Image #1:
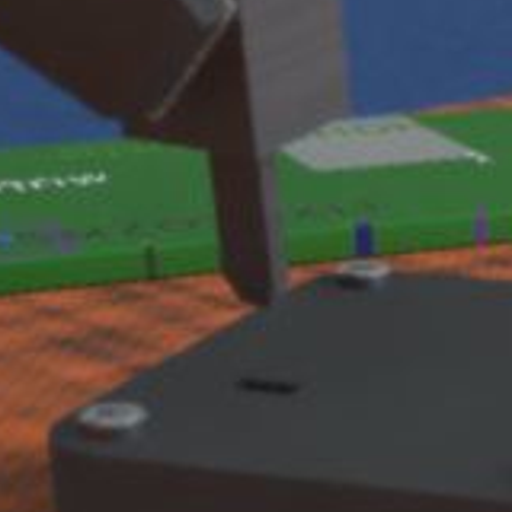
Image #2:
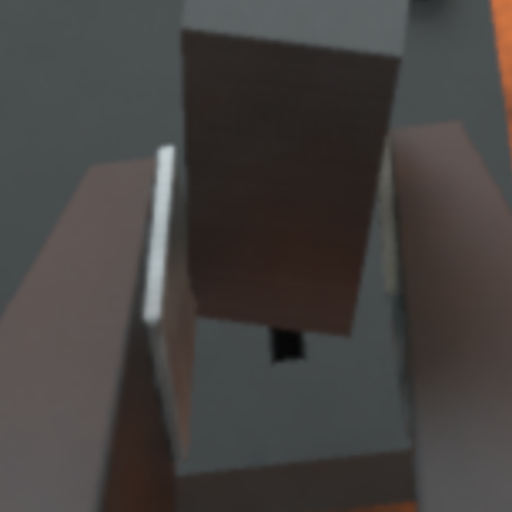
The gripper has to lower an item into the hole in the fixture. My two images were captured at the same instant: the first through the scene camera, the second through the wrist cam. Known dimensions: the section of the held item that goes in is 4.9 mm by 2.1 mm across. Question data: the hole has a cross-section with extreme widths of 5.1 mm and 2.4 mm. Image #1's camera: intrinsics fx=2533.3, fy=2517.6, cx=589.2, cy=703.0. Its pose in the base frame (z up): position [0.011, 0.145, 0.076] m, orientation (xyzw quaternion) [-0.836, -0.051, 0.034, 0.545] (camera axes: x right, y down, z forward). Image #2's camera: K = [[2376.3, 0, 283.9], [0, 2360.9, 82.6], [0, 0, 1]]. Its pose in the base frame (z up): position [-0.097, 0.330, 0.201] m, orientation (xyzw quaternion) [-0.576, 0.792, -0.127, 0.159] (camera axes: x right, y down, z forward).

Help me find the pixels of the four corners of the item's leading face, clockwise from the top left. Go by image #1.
[241, 303], [250, 298], [277, 303], [268, 308]
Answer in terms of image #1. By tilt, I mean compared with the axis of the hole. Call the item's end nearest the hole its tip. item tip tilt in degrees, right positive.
4
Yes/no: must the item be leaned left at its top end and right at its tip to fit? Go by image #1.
no
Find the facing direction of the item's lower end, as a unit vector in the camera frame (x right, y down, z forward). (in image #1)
[0.05, 0.86, 0.51]
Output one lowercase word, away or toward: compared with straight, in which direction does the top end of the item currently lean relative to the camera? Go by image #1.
toward
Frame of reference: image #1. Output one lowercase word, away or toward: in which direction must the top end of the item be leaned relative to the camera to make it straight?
away
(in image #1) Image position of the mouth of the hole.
[263, 386]
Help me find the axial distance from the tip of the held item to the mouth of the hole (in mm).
7
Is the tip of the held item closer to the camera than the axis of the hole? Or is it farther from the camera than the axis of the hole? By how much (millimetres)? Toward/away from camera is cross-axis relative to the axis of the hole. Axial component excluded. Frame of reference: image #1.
0 mm
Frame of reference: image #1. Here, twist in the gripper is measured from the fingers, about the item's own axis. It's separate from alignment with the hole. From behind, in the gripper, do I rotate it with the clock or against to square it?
against
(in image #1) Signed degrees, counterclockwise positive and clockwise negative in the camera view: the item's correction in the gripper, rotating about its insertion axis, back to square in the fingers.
13°
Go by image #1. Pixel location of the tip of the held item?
[259, 303]
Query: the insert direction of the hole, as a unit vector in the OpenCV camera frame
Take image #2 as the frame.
[0.11, 0.38, 0.92]
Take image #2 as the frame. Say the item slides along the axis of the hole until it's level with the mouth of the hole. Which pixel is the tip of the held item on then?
[285, 329]
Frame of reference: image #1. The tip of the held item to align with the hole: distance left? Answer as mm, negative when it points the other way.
0
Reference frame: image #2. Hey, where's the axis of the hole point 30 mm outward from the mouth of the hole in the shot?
[240, 204]
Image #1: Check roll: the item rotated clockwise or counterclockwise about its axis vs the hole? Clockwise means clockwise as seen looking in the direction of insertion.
clockwise
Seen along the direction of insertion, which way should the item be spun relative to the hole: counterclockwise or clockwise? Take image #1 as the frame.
It should be spun counterclockwise.
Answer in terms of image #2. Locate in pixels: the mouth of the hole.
[286, 329]
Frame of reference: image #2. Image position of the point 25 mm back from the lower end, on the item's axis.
[285, 192]
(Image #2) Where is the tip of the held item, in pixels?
[276, 304]
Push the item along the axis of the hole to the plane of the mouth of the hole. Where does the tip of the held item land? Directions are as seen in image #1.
[264, 385]
